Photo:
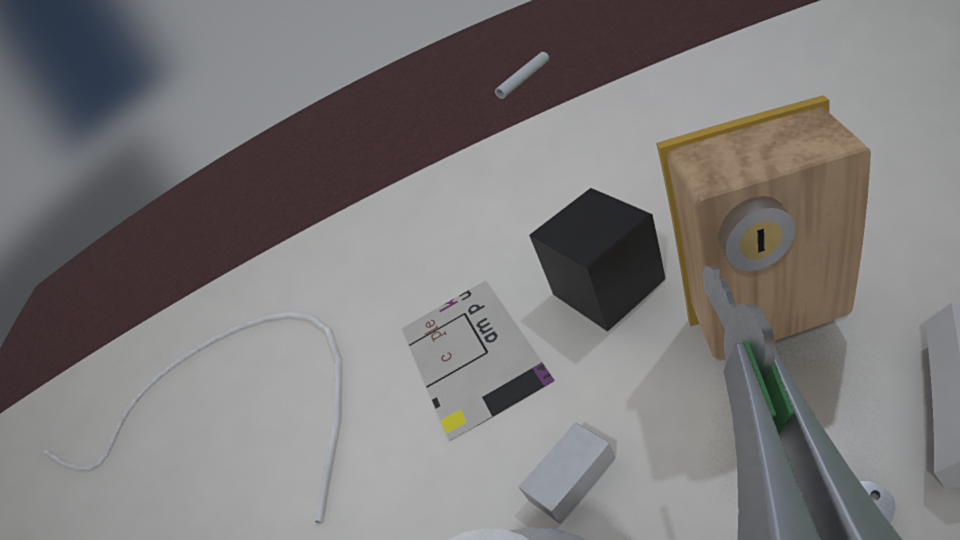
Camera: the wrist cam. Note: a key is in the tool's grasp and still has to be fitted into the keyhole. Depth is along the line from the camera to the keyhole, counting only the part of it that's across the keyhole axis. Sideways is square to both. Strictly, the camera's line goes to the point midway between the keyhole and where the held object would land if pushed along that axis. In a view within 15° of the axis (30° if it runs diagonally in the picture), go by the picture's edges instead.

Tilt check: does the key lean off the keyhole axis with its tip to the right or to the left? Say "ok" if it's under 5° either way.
ok
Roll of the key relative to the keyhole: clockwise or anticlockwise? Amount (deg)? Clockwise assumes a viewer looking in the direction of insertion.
21° clockwise
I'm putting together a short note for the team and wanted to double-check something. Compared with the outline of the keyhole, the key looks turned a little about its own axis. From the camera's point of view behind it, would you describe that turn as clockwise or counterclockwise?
Clockwise
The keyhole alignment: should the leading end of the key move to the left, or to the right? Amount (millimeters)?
19 mm right
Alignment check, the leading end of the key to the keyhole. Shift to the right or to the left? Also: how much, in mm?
19 mm right
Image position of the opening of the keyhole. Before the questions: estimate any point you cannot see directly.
(761, 240)
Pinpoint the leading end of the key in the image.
(706, 269)
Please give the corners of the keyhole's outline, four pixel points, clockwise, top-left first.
(757, 230), (764, 228), (764, 250), (758, 252)
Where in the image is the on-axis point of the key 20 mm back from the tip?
(732, 317)
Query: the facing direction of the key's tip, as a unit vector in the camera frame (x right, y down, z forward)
[-0.06, -0.63, 0.77]
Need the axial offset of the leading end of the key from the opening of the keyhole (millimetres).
9
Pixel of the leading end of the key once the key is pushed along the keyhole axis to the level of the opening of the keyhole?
(697, 250)
